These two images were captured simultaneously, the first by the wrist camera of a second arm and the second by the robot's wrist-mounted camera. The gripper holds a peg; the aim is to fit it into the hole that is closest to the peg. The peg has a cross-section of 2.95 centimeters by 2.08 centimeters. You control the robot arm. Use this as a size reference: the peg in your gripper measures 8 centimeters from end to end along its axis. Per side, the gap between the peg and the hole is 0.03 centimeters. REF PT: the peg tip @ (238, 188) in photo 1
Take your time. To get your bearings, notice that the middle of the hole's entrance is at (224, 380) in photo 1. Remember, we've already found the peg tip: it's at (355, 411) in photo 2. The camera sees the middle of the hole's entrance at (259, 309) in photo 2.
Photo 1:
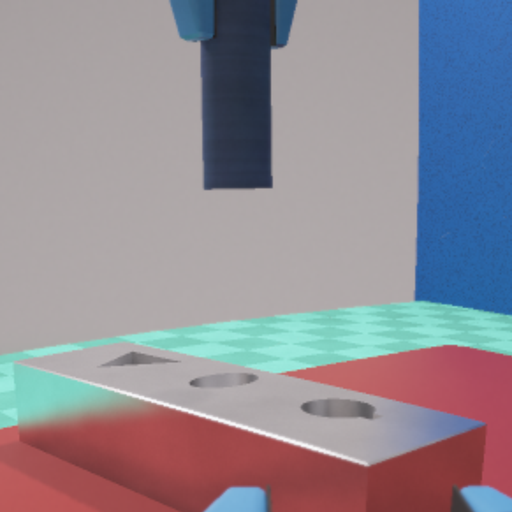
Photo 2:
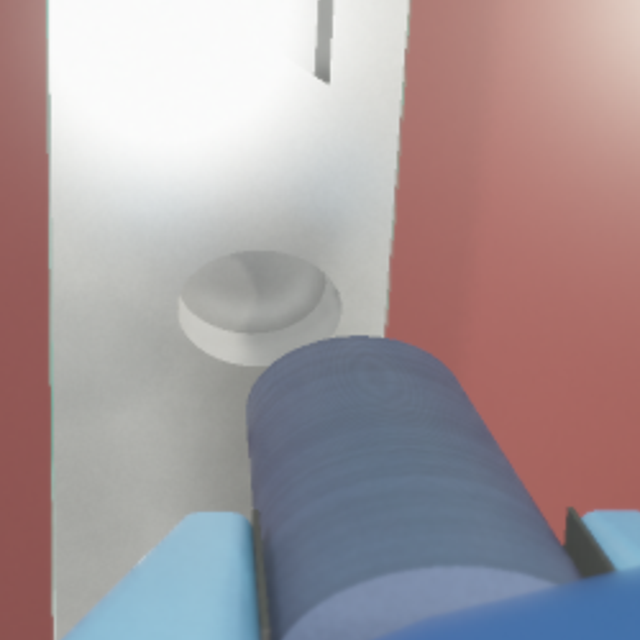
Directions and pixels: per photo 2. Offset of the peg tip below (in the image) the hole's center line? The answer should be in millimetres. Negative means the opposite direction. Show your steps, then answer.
Leading end at (355, 411), hole at (259, 309)
Gap along the axis ≈ 72.5 mm
Pushed straight in, it lands at (306, 305)
Its miss has a component of 3.2 px up in the image
Scale that way ≈ 5.46 px/mm
Offset = 3.2 / 5.46 = 0.6 mm
Answer: -0.6
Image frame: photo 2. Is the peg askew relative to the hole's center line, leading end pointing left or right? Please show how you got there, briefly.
Leading end at (355, 411)
50 mm back along its center line: (402, 549)
If it were straight, that would be at (416, 543)
The difference has a component of 13.3 px left
At about 9.89 px/mm, that's 13.3 / 9.89 = 1.3 mm
Its back end leans asin(1.3 / 50) = 1° that way, so its leading end points right
Answer: Right
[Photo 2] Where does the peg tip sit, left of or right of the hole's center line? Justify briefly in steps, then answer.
Leading end at (355, 411), hole at (259, 309)
Gap along the axis ≈ 72.5 mm
Pushed straight in, it lands at (306, 305)
Its miss has a component of 47.3 px right
Scale that way ≈ 5.48 px/mm
Offset = 47.3 / 5.48 = 8.6 mm
Answer: Right
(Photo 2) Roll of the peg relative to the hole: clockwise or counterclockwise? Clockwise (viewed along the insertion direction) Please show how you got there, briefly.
Across its leading end, its midline runs from (246, 412) to (464, 411)
Matched to the hole, that would run from (246, 408) to (464, 414)
So it's rolled about 2° counterclockwise
Answer: Counterclockwise
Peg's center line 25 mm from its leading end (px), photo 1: (237, 122)
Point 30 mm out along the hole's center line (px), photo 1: (223, 302)
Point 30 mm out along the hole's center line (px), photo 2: (270, 345)
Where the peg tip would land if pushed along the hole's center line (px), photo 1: (239, 376)
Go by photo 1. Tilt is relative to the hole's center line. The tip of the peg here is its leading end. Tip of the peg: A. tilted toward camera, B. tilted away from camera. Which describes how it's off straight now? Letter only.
B
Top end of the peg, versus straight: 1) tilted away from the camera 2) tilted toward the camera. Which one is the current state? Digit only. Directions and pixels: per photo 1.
2
